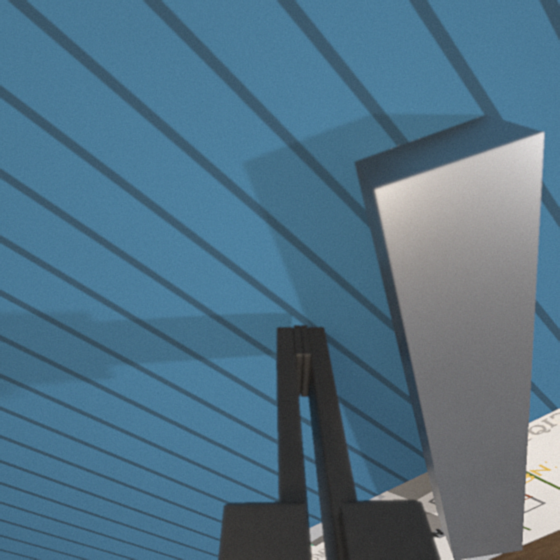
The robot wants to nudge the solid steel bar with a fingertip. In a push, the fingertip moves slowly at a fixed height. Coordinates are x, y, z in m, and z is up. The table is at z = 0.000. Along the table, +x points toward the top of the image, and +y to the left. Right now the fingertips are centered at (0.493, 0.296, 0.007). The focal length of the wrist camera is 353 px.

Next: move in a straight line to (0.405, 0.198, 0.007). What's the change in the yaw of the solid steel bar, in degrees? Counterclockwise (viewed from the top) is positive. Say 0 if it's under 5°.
10

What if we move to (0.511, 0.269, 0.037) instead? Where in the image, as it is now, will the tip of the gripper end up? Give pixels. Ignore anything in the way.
(410, 371)

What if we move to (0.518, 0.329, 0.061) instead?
(155, 445)
